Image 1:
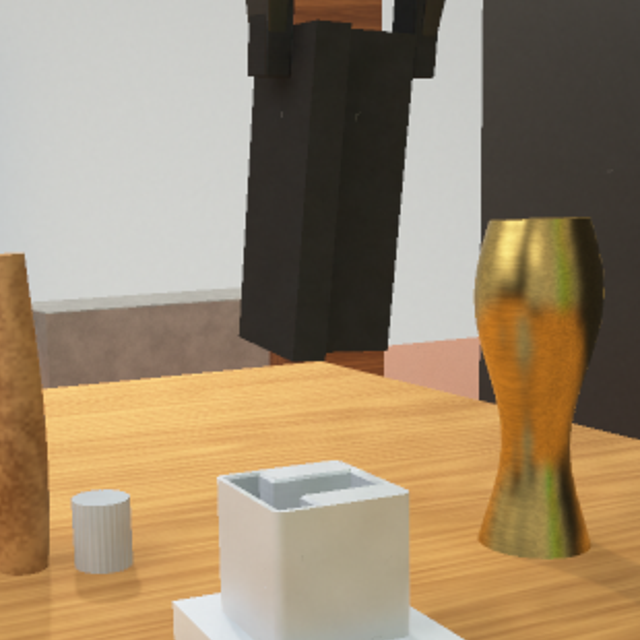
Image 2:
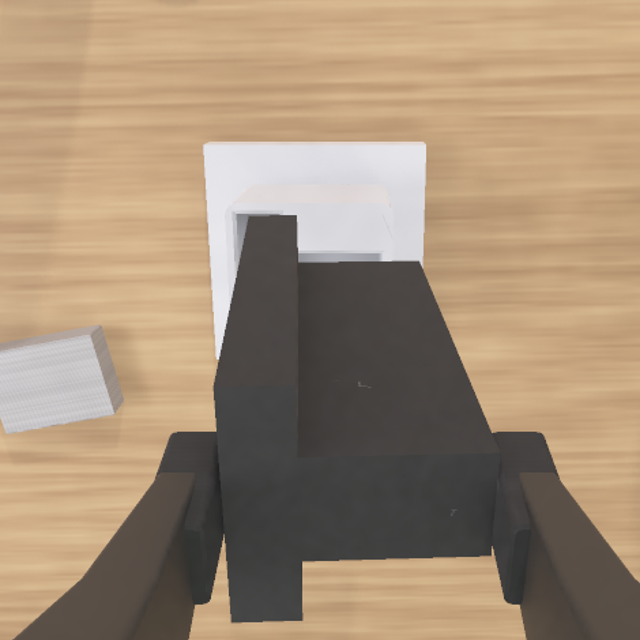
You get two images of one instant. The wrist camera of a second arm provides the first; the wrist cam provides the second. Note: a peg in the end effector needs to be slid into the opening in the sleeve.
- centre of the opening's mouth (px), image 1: [309, 484]
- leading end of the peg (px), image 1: [319, 346]
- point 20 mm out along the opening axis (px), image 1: [308, 421]
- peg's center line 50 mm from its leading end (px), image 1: [332, 186]
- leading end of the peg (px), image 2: [335, 297]
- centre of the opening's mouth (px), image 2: [310, 287]
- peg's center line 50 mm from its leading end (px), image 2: [345, 382]
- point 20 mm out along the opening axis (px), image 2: [306, 303]
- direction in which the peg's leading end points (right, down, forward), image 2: [-0.05, -0.46, 0.88]
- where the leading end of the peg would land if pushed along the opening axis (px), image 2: [338, 263]
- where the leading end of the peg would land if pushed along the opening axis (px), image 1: [321, 476]
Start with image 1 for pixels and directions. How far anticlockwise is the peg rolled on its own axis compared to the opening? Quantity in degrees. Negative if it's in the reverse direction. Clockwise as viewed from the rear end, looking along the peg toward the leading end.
0
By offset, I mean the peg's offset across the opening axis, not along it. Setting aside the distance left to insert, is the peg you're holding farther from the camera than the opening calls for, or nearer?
Farther
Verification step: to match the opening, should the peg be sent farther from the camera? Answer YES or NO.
NO
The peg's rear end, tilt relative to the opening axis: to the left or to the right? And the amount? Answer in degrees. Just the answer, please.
right, 5 degrees
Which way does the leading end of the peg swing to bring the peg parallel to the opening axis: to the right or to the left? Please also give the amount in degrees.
right, 5 degrees
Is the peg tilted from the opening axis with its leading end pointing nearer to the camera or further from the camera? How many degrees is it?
further, 3 degrees
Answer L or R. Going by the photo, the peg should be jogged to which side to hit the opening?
L
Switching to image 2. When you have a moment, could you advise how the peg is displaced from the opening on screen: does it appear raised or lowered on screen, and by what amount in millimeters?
Raised, 7 mm
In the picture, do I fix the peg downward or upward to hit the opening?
Fix it downward in the picture.
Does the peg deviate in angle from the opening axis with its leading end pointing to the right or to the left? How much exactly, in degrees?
left, 3 degrees
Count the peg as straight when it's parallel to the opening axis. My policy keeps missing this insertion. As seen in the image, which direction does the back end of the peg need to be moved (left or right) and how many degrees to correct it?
Left, 3 degrees
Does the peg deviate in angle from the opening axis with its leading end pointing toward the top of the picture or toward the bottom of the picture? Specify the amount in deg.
up, 5 degrees
